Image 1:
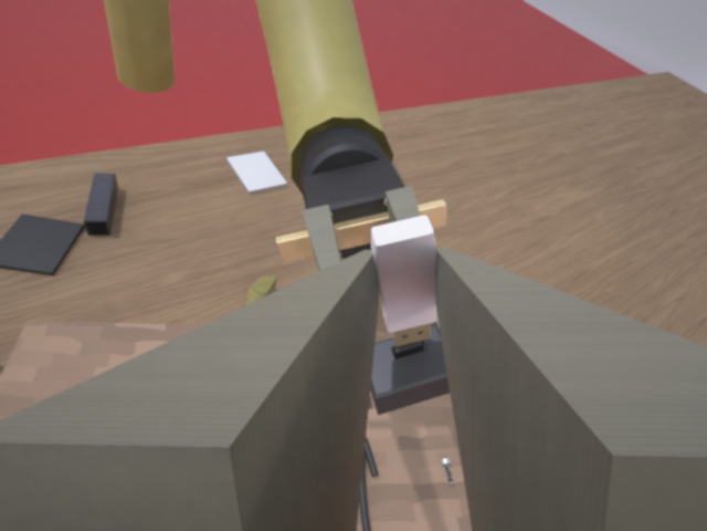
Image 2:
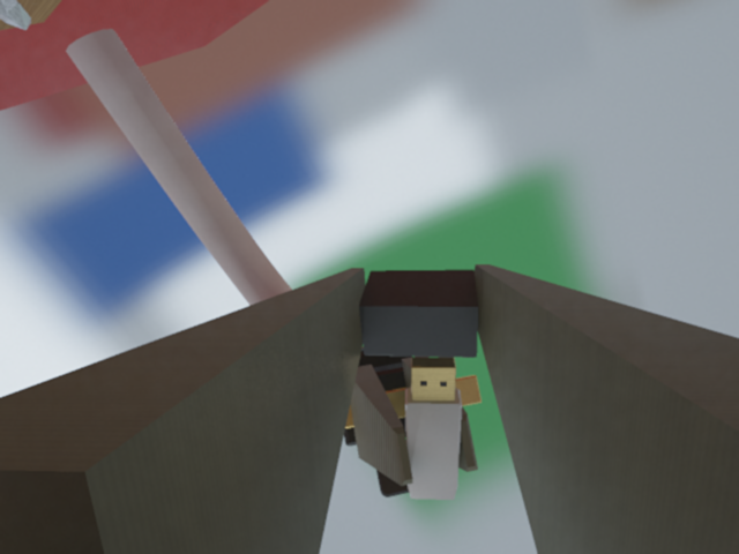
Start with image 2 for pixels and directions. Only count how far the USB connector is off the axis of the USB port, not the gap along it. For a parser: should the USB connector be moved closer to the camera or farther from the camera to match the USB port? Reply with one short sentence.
It should be moved farther from the camera.
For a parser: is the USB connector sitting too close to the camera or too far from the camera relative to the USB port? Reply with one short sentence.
It is too close to the camera.
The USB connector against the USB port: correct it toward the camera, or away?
away
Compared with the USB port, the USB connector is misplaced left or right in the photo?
Right
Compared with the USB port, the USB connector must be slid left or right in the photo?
Left
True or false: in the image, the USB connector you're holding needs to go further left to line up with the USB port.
True
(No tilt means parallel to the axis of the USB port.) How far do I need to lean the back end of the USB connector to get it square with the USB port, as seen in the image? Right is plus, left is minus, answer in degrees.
2°
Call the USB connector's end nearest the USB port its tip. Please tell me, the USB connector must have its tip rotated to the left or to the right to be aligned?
To the left.
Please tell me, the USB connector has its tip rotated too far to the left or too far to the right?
Too far to the right.
